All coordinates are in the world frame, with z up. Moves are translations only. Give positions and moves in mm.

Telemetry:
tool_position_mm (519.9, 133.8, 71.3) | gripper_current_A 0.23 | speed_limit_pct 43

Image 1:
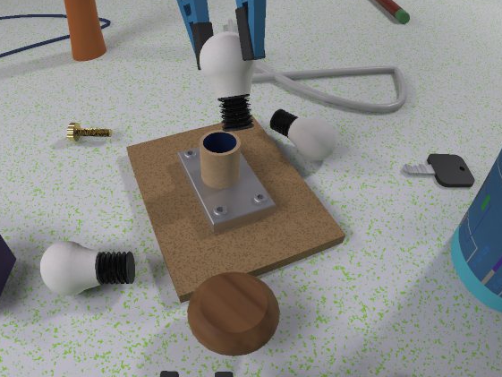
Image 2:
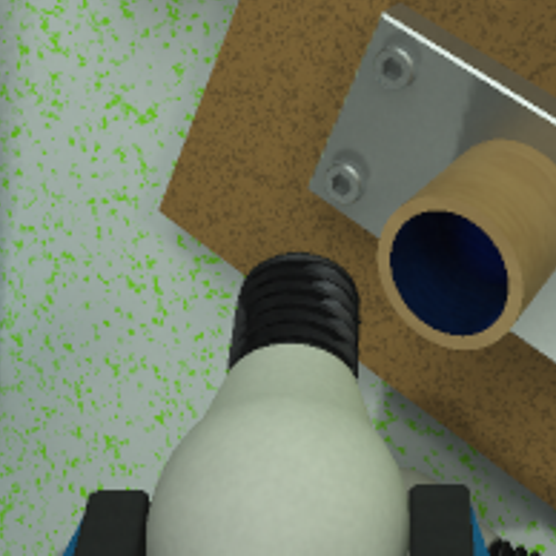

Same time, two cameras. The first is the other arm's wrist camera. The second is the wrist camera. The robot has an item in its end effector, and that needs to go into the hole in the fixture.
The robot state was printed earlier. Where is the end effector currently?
(519.9, 133.8, 71.3)
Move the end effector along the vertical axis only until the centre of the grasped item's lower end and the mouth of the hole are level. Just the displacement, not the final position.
(0.0, 0.0, -14.3)
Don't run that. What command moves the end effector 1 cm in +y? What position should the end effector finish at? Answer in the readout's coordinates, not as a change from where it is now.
(519.9, 143.8, 71.3)
